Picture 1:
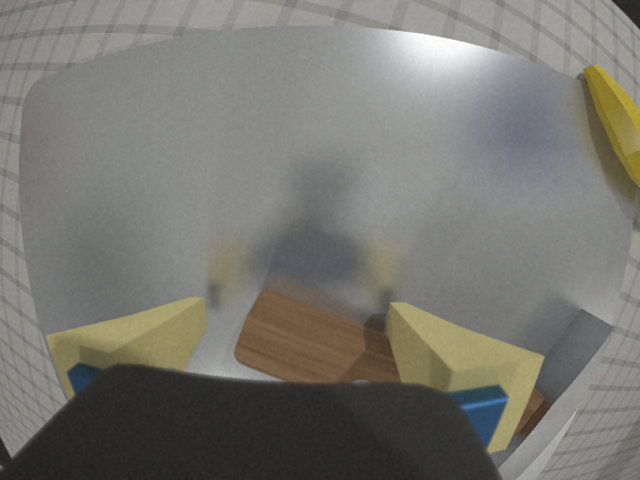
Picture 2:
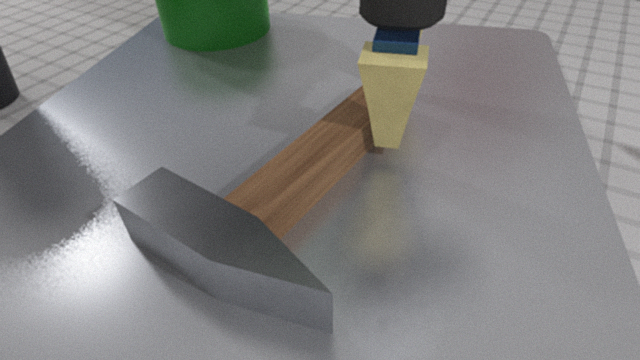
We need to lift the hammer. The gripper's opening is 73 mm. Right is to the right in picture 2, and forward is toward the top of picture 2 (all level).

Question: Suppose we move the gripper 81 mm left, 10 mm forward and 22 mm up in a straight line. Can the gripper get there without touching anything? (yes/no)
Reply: no
